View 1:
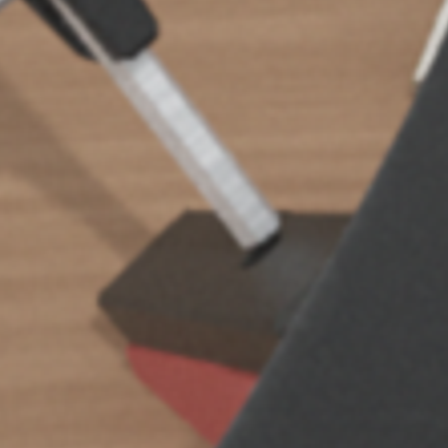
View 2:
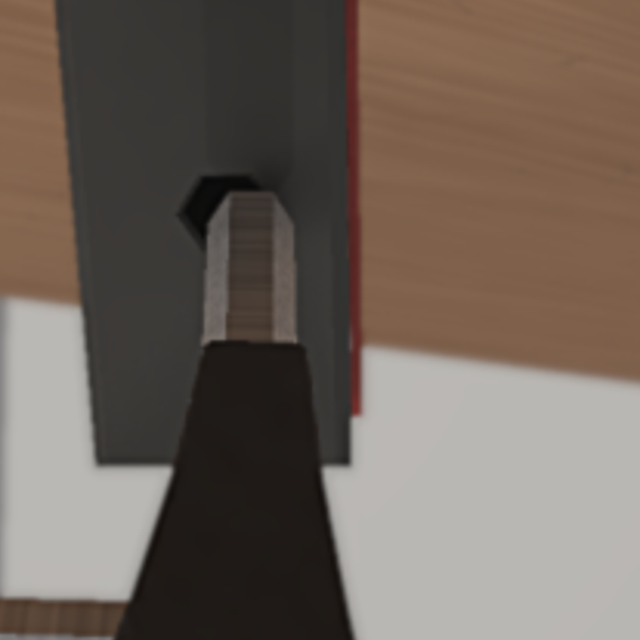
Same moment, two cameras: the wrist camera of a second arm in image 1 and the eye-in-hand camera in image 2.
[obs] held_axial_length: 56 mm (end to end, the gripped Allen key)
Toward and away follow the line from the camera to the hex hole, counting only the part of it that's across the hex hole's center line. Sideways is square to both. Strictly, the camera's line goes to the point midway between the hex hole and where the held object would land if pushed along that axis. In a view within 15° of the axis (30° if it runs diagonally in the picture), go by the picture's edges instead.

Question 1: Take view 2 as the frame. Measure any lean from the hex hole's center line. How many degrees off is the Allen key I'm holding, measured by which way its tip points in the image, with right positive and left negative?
-1.7°

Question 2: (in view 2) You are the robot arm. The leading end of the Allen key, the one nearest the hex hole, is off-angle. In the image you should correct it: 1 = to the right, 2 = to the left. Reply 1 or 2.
1

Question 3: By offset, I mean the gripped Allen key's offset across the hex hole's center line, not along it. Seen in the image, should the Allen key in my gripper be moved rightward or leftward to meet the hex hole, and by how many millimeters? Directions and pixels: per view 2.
Leftward, 2.0 mm

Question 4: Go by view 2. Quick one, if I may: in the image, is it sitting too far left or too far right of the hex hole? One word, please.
right
